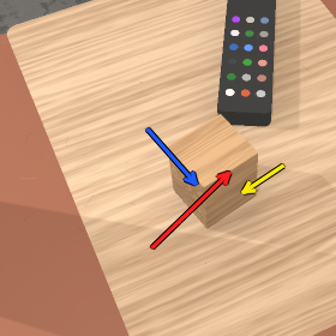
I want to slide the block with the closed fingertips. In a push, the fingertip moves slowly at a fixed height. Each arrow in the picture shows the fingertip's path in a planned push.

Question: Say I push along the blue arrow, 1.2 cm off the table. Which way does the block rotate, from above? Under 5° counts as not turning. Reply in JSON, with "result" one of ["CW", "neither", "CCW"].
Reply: {"result": "CCW"}
